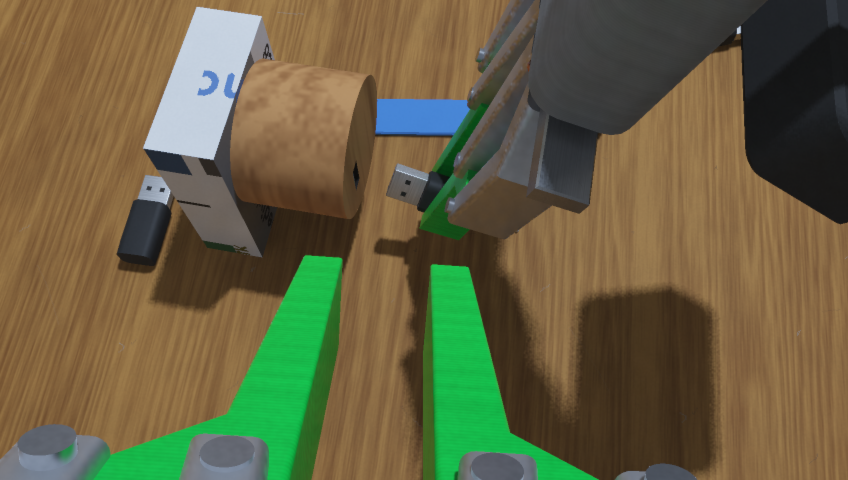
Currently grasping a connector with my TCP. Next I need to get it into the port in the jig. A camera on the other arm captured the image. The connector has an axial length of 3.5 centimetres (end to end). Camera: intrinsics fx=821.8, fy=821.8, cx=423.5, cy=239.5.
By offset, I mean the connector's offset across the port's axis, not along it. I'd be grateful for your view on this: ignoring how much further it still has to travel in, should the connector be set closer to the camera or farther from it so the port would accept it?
closer
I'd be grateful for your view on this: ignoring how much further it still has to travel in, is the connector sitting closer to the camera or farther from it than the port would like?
farther
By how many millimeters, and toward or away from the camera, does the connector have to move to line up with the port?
11.3 mm toward the camera.
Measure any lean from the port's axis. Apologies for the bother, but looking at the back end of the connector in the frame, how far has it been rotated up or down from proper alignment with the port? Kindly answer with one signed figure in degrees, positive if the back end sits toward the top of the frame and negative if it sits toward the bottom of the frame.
-9°
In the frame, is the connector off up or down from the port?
up
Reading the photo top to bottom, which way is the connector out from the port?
Toward the top
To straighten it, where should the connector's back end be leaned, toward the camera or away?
It should be leaned toward the camera.
